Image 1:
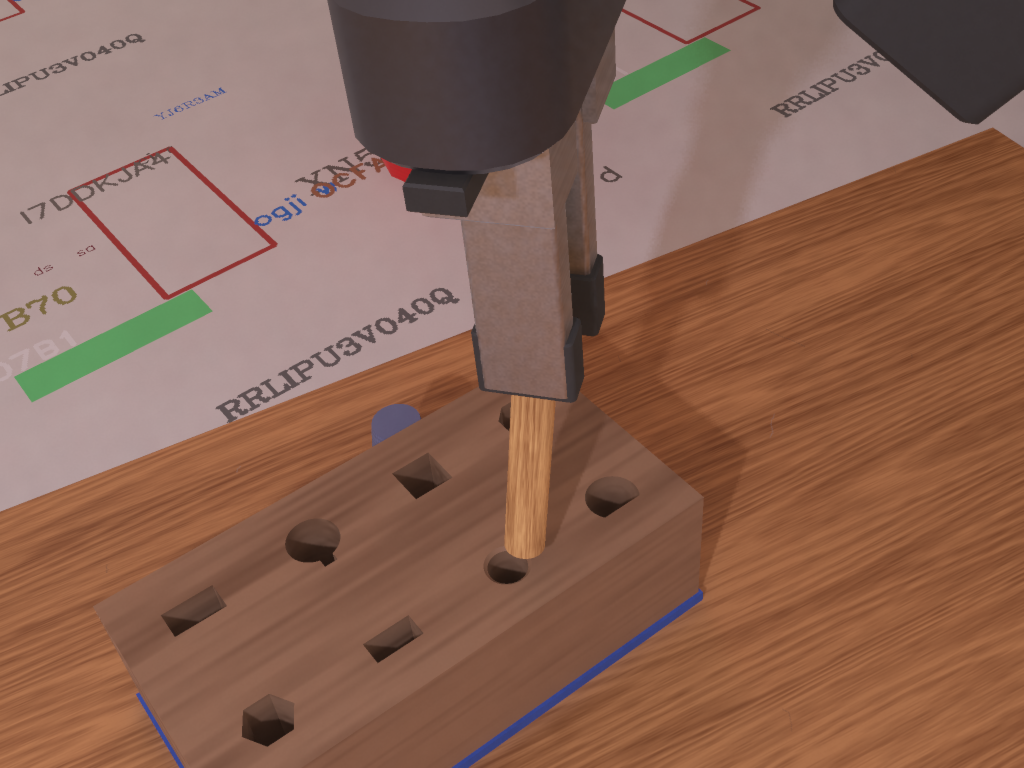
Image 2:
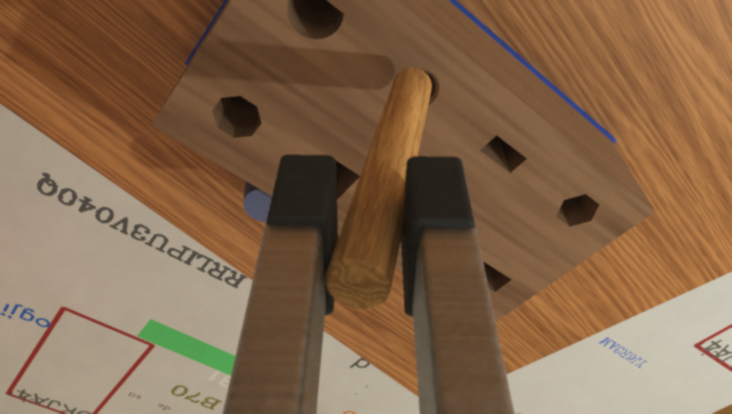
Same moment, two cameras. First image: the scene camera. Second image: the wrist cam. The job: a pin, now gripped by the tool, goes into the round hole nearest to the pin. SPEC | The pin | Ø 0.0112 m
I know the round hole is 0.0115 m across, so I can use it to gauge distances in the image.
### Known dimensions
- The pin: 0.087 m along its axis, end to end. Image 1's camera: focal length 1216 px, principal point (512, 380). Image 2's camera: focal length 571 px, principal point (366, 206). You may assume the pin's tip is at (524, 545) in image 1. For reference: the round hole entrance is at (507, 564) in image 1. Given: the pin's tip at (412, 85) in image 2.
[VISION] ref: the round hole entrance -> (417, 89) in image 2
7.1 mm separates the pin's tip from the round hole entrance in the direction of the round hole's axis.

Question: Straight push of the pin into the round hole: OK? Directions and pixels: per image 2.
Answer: Not yet. Tilt the pin's rear end 8° to the right and 6° further from the camera, pivoting on its tip. Shift the pin 1.3 mm to the right and 5.1 mm further from the camera. Then guide it straight in.
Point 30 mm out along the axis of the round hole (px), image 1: (498, 495)
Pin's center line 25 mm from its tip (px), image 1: (528, 477)
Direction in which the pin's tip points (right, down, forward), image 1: [-0.04, 0.80, 0.60]
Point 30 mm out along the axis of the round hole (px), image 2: (423, 141)
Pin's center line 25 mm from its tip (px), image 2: (402, 122)
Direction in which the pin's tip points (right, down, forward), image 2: [0.17, -0.56, 0.81]
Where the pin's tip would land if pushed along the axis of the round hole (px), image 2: (411, 74)
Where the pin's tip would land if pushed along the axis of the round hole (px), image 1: (526, 561)
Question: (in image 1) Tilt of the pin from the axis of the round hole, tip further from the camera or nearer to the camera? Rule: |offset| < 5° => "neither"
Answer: Nearer
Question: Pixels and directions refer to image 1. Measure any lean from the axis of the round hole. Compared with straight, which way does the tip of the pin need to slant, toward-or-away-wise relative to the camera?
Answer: Away from the camera
